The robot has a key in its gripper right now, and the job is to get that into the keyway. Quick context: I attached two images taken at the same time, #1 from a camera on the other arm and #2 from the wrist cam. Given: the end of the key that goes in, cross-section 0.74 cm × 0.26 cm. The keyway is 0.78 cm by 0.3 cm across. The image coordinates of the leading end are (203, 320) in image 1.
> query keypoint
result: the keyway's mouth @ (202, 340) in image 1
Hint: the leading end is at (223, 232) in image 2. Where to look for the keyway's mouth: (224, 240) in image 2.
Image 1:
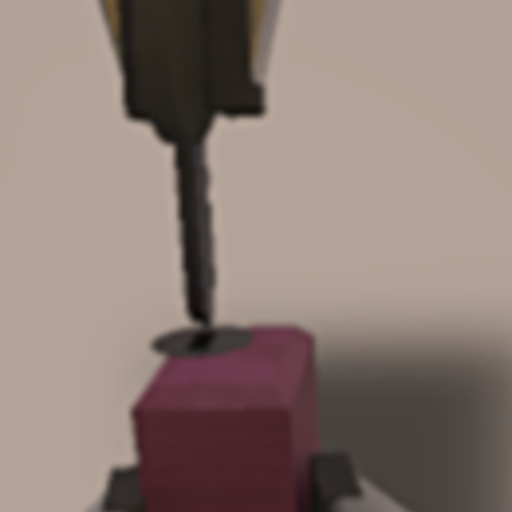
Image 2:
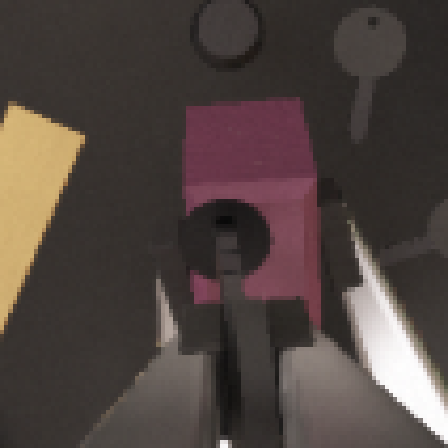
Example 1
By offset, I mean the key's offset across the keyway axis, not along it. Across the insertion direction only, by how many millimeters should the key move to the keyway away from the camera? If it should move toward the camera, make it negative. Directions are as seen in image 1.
-2 mm
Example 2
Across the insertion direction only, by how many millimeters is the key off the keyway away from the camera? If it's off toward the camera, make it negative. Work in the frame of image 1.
+2 mm
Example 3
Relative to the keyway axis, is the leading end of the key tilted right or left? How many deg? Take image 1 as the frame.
Left, 1.3°
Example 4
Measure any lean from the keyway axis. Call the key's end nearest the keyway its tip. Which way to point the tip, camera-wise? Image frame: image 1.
Toward the camera.
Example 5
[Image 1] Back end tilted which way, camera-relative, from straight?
Toward the camera.
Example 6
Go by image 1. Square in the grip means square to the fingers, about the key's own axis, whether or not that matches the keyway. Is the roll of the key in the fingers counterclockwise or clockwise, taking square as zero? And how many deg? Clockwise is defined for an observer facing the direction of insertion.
Clockwise, 3.4°
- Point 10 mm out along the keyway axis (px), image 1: (194, 264)
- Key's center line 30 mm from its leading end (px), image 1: (187, 82)
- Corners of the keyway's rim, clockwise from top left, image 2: (212, 216), (233, 215), (237, 263), (216, 265)
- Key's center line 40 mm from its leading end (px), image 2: (253, 432)
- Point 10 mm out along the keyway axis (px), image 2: (226, 274)
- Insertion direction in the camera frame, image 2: [0.01, -0.49, 0.87]
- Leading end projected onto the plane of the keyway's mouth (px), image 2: (223, 226)
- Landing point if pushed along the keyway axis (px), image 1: (205, 335)
